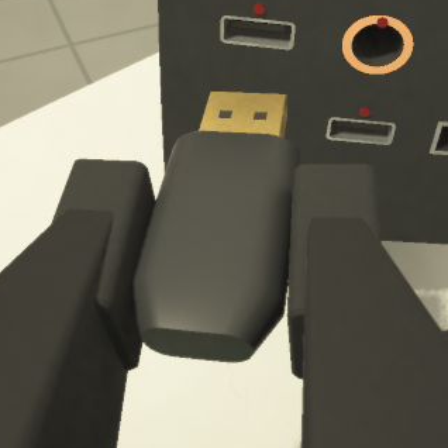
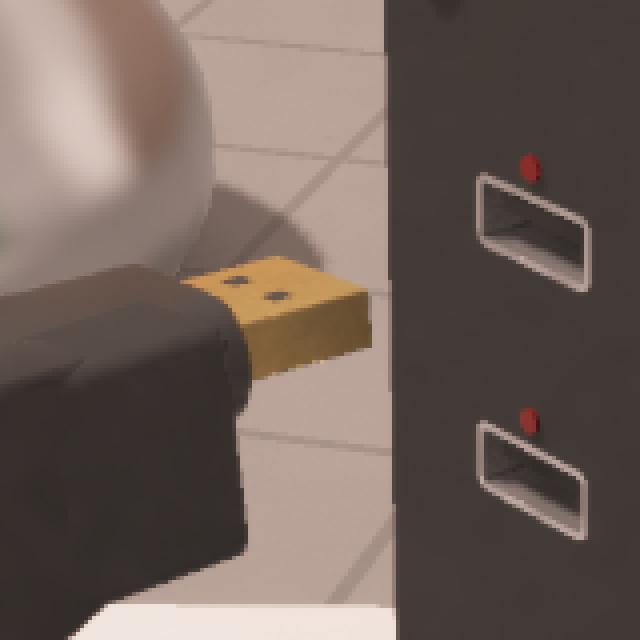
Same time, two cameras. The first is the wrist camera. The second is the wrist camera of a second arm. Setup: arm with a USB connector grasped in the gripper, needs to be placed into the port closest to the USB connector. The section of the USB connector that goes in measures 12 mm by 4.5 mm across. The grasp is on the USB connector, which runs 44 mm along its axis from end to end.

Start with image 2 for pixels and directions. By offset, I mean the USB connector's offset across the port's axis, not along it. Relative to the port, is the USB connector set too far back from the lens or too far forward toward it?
Too far forward toward the lens, 0.6 mm.
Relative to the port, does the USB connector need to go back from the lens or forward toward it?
Back from the lens, 0.6 mm.
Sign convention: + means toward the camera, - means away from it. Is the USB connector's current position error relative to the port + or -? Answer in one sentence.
The error is +.
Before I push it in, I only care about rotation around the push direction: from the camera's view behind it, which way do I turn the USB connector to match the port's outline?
Clockwise
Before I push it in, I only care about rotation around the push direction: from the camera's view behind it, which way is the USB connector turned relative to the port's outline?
Counterclockwise
